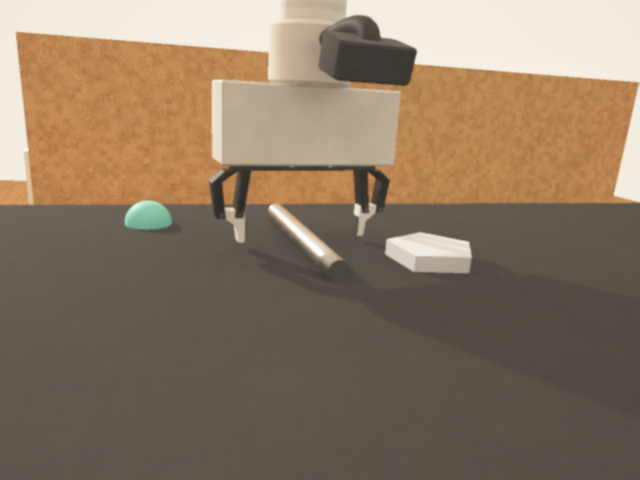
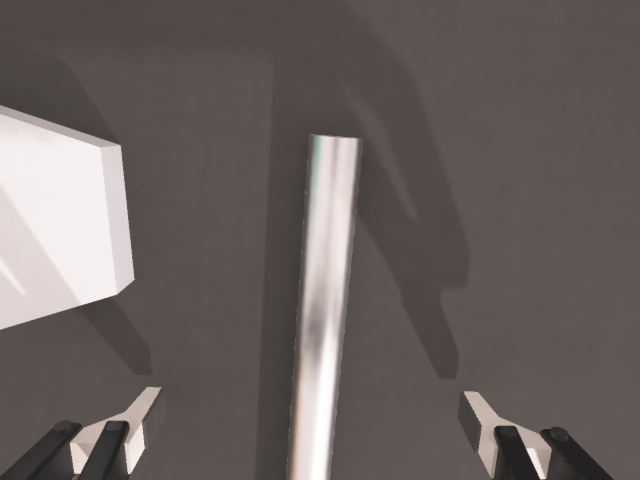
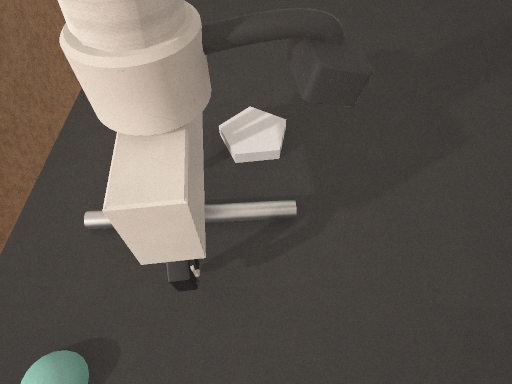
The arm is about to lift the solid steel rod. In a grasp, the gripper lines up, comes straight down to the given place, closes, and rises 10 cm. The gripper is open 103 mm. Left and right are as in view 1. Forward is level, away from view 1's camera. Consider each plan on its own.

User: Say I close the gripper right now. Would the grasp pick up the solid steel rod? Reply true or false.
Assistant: true

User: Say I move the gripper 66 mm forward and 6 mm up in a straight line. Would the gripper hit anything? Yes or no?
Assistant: No

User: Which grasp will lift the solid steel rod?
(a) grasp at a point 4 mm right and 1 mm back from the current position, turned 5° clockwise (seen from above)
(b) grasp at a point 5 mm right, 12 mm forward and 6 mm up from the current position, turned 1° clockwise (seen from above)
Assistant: (a)

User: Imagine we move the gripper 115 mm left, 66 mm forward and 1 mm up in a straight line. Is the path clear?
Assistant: No

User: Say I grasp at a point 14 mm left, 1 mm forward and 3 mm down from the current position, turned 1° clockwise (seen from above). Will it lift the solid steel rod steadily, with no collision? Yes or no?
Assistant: Yes

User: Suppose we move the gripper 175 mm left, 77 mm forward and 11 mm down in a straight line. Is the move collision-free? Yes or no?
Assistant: No
